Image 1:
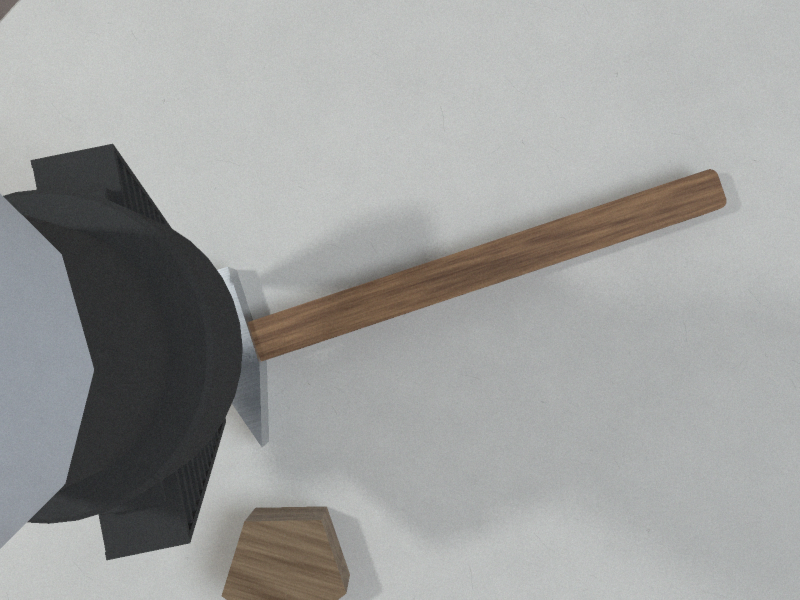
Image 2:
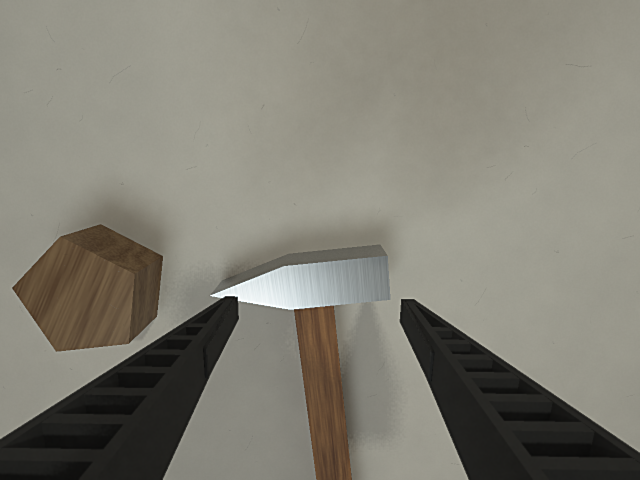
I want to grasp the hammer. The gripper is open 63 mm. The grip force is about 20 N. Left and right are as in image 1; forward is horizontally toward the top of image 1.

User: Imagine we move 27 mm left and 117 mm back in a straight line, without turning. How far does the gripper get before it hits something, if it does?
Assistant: All the way
